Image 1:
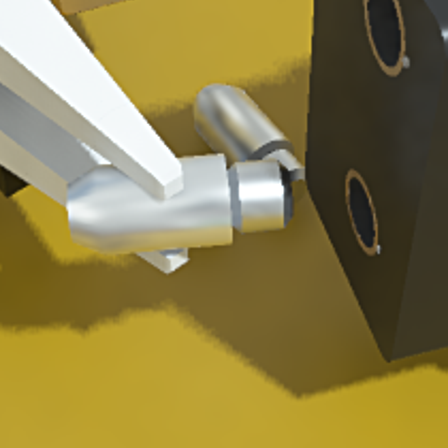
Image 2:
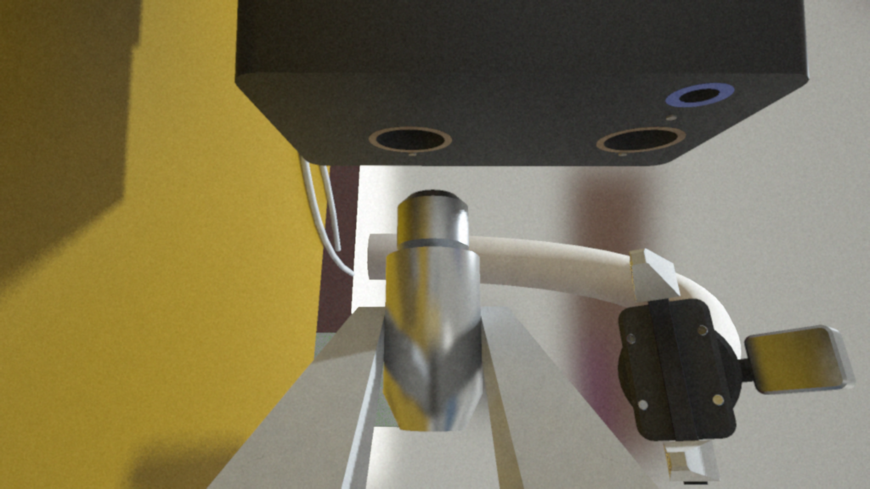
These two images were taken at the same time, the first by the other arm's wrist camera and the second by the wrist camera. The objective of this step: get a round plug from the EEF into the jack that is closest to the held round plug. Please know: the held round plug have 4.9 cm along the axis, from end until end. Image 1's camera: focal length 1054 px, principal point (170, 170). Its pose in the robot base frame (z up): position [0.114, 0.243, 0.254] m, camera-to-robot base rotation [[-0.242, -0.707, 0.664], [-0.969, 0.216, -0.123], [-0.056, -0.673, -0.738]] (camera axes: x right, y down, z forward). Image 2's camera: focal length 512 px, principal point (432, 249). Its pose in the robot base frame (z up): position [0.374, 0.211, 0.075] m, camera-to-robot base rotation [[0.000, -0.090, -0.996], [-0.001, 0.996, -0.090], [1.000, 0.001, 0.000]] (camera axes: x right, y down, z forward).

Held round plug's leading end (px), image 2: (432, 198)
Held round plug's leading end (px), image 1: (289, 193)
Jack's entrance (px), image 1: (361, 212)
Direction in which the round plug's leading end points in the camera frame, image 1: [1.00, -0.09, 0.01]

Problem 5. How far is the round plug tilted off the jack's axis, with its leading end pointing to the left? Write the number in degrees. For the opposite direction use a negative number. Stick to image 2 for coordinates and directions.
0

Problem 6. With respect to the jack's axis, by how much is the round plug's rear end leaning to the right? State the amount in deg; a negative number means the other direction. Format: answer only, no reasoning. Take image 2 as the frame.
0

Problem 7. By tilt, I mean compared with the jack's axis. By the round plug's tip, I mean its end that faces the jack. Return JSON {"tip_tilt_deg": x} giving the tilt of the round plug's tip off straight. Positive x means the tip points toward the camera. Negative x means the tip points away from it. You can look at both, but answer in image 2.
{"tip_tilt_deg": -10}

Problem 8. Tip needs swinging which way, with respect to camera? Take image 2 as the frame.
Toward the camera.
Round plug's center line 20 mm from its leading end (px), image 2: (432, 286)
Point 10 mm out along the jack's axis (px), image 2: (410, 181)
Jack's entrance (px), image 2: (410, 140)
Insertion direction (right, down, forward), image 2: [0.00, -1.00, 0.09]

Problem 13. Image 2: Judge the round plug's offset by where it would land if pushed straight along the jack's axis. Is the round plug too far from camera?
No

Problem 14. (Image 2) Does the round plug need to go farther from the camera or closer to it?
Farther from the camera, by 6 mm.

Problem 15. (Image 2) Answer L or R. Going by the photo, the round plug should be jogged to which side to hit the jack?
L
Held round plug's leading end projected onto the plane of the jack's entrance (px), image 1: (354, 178)
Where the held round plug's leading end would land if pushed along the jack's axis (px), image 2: (432, 132)
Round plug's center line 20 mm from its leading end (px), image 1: (200, 201)
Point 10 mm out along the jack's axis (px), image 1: (319, 222)

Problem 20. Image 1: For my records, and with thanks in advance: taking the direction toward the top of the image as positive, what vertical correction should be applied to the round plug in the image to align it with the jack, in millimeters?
-8 mm

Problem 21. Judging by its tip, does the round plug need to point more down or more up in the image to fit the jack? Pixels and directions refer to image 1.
up

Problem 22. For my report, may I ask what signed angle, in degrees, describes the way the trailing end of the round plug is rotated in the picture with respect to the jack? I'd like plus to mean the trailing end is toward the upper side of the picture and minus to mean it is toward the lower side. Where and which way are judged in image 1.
+8°
